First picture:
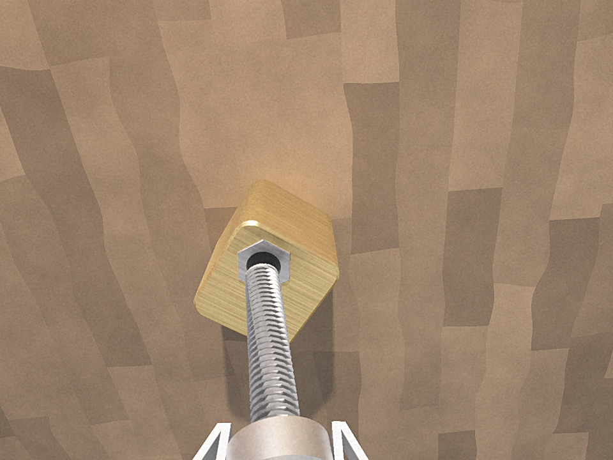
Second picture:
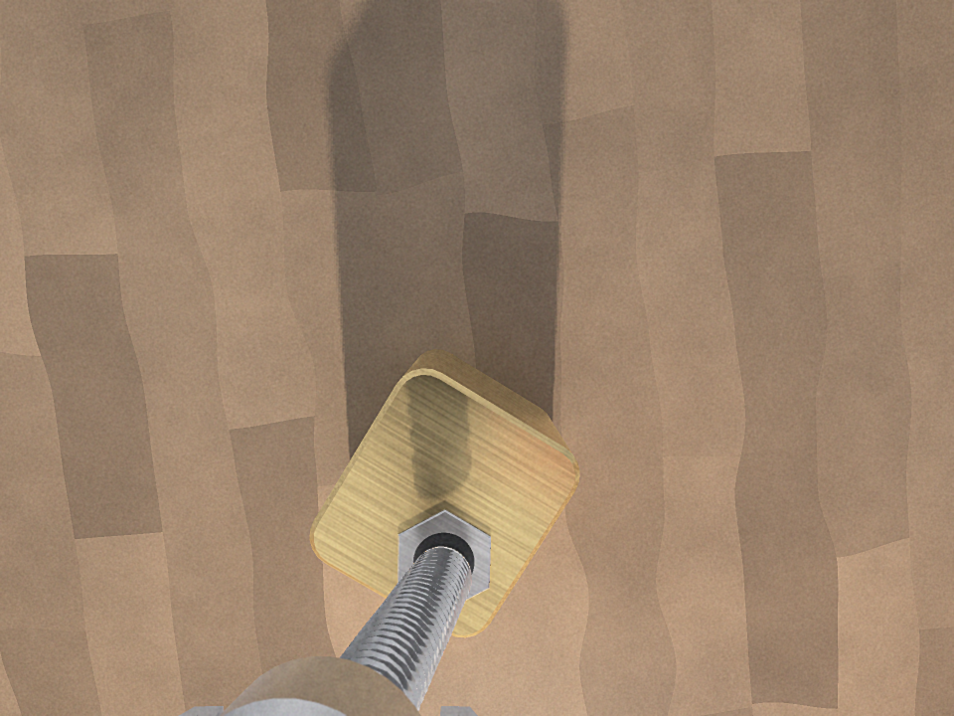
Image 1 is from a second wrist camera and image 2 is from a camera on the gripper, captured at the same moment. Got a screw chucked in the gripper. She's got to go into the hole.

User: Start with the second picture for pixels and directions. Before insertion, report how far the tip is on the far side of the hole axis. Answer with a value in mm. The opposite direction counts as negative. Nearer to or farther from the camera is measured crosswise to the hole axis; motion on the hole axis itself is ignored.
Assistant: 0.0
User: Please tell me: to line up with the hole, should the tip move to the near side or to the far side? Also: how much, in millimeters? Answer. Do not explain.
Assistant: 0.0 mm
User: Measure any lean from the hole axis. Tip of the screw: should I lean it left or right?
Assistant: Left.
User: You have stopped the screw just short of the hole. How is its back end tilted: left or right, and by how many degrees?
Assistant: Left, 8.7°
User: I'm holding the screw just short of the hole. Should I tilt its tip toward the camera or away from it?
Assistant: Toward the camera.
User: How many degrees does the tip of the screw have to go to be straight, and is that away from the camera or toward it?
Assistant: 5.8°, toward the camera
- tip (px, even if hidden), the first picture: (262, 276)
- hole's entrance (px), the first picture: (263, 266)
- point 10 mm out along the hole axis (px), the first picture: (261, 277)
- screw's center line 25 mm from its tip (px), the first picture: (265, 313)
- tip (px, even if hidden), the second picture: (442, 575)
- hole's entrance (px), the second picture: (443, 562)
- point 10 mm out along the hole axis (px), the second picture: (442, 578)
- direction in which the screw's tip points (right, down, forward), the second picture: [0.13, 0.01, 0.99]
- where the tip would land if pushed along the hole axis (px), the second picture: (443, 562)
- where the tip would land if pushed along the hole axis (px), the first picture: (263, 266)
